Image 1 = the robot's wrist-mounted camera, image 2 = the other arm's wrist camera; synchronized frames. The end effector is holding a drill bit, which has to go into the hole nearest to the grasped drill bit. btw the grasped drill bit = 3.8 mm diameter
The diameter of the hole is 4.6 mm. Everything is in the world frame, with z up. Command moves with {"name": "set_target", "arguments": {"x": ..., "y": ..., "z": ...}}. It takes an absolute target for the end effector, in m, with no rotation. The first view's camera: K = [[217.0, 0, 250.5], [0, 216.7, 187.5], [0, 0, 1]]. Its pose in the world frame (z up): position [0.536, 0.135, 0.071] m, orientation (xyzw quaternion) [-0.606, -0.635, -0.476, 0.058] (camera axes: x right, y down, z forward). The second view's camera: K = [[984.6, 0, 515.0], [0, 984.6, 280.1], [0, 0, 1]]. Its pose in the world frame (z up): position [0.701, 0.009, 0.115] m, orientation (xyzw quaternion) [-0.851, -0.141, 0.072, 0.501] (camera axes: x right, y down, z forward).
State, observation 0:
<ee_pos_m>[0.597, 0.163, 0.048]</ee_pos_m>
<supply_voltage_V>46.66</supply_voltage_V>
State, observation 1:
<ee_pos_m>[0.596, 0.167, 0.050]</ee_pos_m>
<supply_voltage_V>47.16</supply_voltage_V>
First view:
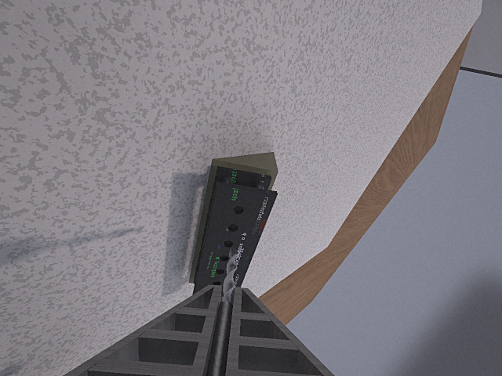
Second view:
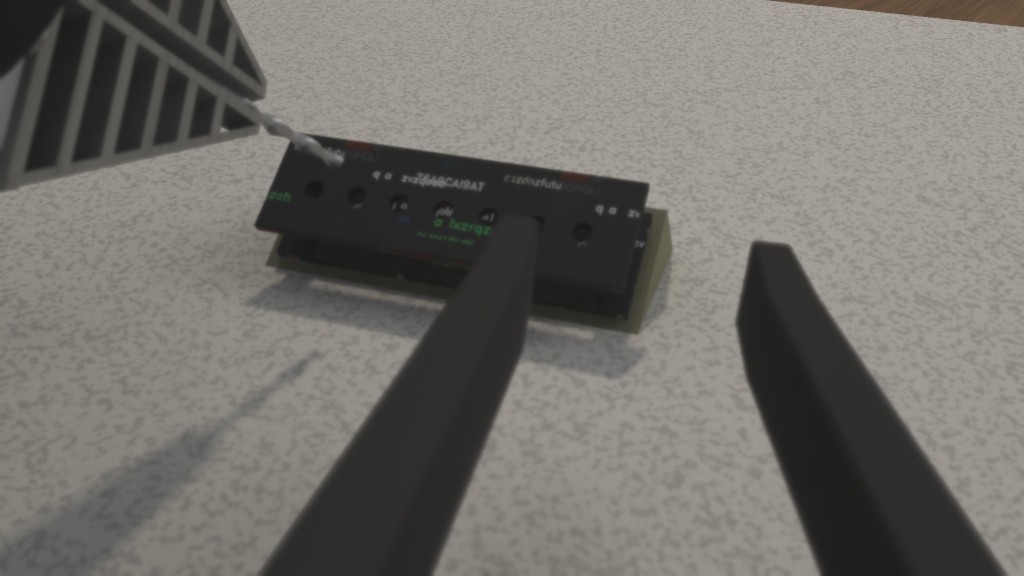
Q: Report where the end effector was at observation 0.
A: [0.597, 0.163, 0.048]
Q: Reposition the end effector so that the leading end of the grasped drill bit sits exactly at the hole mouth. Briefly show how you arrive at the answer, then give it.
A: Now at [0.596, 0.167, 0.050]
Move by [0.000, 0.008, -0.011]
x: 0.596 + 0.000 = 0.596
y: 0.167 + 0.008 = 0.175
z: 0.050 - 0.011 = 0.039
Answer: {"name": "set_target", "arguments": {"x": 0.596, "y": 0.175, "z": 0.039}}
